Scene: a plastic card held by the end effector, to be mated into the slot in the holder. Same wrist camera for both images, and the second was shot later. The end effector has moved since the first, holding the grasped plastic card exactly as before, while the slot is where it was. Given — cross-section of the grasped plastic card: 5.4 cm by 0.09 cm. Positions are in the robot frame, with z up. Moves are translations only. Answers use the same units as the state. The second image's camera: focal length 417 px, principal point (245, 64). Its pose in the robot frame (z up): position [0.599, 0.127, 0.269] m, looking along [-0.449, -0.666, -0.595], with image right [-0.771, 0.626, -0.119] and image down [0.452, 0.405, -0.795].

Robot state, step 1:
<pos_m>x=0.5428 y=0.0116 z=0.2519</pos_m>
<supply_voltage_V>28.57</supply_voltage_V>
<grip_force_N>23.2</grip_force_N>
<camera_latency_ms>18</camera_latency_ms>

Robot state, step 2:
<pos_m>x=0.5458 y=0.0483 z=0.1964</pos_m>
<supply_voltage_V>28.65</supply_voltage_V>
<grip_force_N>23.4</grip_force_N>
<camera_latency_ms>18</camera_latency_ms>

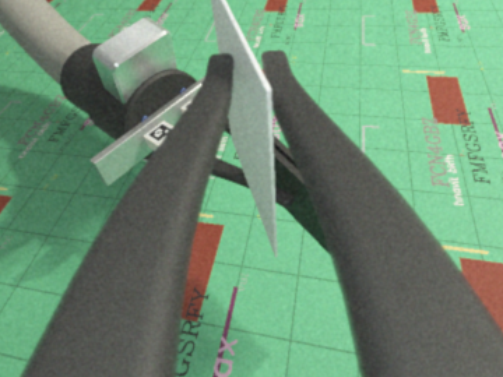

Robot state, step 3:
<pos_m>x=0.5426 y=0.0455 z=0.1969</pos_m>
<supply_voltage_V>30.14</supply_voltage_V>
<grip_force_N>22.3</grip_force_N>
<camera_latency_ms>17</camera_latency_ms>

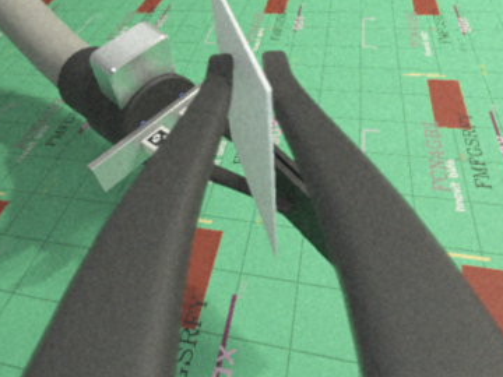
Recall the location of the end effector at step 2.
x=0.5458 y=0.0483 z=0.1964
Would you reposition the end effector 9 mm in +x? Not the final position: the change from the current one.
x=0.0090 y=0.0000 z=0.0000
